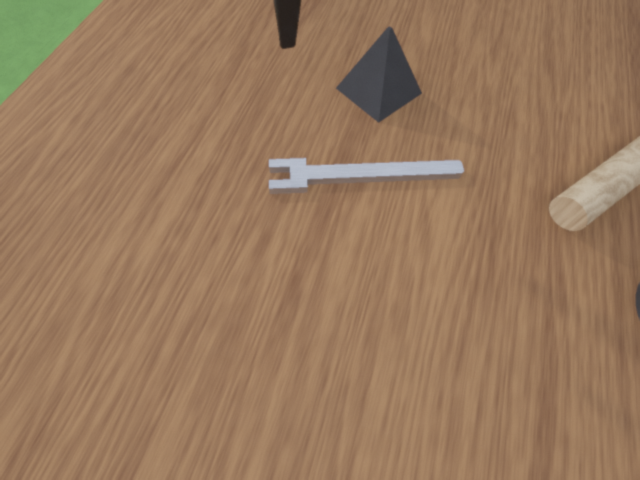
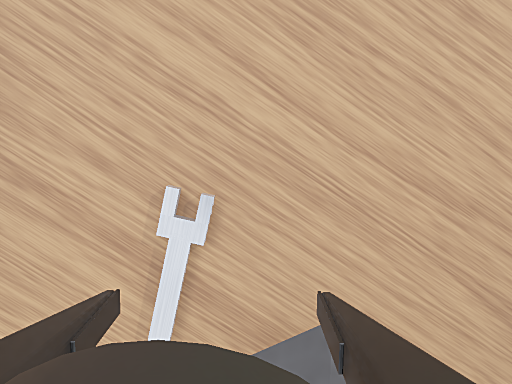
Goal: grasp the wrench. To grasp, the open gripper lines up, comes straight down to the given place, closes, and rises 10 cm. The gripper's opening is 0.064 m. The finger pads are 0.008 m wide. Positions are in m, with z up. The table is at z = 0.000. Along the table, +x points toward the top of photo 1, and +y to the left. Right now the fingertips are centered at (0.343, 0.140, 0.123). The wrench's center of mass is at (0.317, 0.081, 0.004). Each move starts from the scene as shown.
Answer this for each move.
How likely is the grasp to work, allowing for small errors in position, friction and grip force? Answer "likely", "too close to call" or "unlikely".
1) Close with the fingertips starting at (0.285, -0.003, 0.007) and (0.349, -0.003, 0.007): too close to call
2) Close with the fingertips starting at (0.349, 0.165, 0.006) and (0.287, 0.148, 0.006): unlikely
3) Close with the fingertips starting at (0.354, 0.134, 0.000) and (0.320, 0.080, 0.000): unlikely
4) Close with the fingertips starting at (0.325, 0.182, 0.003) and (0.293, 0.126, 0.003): unlikely
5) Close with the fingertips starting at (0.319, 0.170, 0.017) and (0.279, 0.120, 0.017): unlikely
